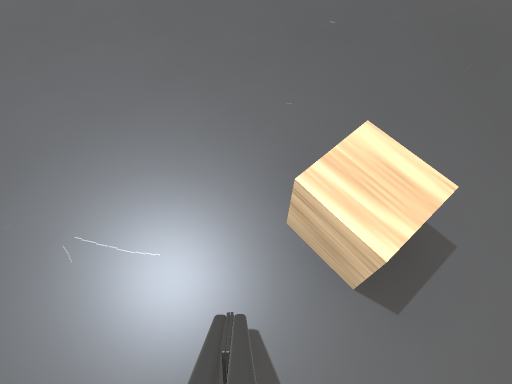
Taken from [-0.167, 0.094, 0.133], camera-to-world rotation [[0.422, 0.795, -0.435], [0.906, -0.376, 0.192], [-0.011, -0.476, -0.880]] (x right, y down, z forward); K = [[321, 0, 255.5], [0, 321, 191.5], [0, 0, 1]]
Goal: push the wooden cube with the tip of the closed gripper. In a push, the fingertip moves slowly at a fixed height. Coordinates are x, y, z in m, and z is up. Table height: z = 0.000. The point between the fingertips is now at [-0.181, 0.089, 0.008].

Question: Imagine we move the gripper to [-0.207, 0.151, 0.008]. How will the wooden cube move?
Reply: It slides, and turns clockwise by about 30° (seen from above).

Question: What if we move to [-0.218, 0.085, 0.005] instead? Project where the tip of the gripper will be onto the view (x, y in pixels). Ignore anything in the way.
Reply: [187, 250]
